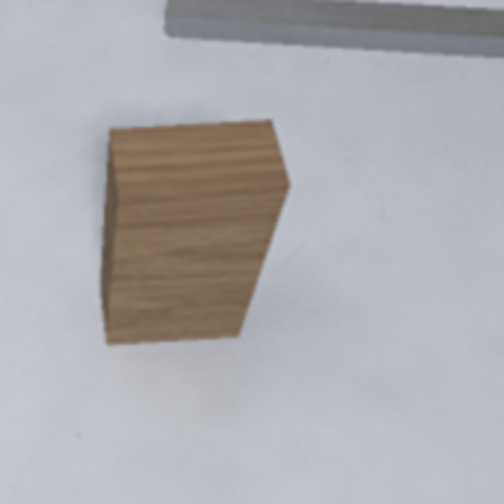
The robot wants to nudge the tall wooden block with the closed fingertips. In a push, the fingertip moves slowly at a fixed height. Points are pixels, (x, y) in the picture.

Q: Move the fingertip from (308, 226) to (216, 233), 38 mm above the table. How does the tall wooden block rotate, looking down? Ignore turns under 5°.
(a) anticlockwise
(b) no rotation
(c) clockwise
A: a
